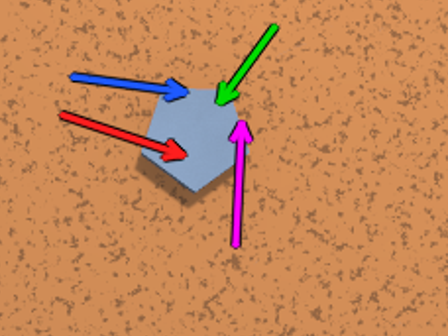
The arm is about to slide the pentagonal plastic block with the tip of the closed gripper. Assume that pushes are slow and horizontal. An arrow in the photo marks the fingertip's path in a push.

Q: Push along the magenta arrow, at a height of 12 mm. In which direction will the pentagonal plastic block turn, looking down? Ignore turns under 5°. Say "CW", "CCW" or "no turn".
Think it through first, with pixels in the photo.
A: The push goes from (235, 244) to (241, 124).
In the photo, it goes mostly up.
The center of mass is at (194, 136).
The push's line passes right of the center of mass.
Pushing up, right of the center of mass, turns it counterclockwise.
Answer: CCW
